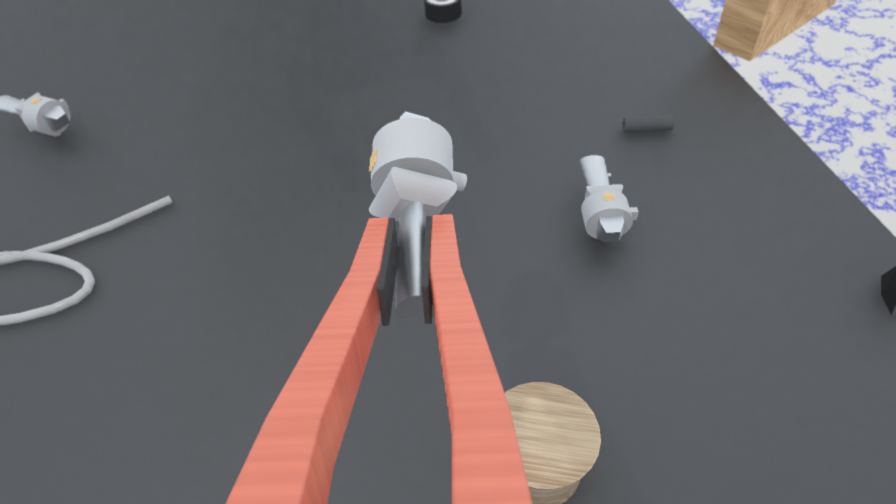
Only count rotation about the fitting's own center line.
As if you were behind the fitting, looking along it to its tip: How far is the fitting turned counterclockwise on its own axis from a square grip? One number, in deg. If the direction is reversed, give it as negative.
-26.7

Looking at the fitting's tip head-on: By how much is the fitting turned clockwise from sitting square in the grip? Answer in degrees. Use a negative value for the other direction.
-26.7
